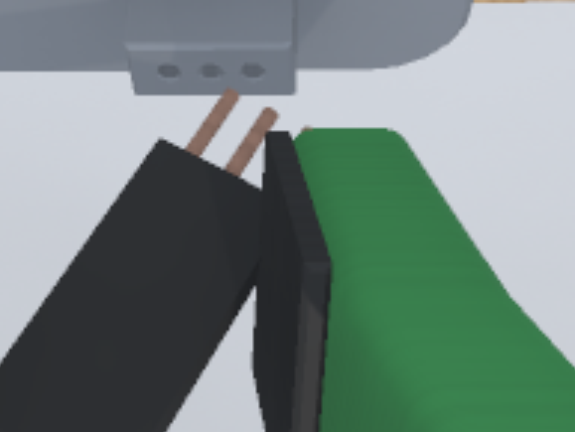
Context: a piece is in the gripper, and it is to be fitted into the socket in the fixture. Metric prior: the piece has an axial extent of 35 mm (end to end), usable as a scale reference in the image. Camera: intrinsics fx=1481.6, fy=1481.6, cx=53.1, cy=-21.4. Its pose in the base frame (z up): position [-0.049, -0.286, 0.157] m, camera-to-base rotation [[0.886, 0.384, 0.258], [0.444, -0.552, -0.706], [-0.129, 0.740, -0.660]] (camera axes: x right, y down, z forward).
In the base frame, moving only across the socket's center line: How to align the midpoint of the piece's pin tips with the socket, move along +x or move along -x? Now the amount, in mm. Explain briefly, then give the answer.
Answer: Move right ≈ -5.1 mm, along [0.87, 0.50, 0.00]
Move to the far side ≈ 0.8 mm, along [0.50, -0.87, 0.00]
x: -5.1 × 0.87 + 0.8 × 0.5 = -4.0 mm
Answer: -x, 4.0 mm

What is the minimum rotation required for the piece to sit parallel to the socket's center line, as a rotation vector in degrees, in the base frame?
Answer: [-12, 22, 0]

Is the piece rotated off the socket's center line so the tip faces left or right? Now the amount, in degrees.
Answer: right, 25°

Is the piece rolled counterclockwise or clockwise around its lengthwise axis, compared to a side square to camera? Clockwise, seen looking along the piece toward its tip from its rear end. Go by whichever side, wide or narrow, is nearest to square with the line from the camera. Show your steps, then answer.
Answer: Across its tip, its midline runs from [225, 91] to [317, 135]
Square to the camera, that would run from [227, 84] to [314, 141]
So it's rolled about 13° counterclockwise
Answer: counterclockwise

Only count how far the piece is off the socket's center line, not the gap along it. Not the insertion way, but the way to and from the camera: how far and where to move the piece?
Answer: 0.8 mm farther from the camera

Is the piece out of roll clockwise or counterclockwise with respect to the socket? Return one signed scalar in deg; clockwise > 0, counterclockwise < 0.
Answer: 10

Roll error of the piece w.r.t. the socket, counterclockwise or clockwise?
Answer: clockwise

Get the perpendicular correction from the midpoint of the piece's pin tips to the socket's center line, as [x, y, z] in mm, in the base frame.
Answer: [-4.0, -3.2, 0.0]

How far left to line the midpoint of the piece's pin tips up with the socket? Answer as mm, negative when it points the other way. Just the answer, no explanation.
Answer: 5.1

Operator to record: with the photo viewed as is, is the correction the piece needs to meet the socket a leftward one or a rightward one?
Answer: Leftward

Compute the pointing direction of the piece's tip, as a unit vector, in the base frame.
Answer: [0.37, 0.21, -0.91]
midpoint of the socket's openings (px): [210, 72]
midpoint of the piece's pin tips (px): [270, 113]
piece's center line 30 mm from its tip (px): [74, 411]
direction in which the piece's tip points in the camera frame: [0.54, -0.64, 0.55]
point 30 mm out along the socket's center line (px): [184, 407]
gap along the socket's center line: 4.4 mm
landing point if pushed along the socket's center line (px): [272, 70]
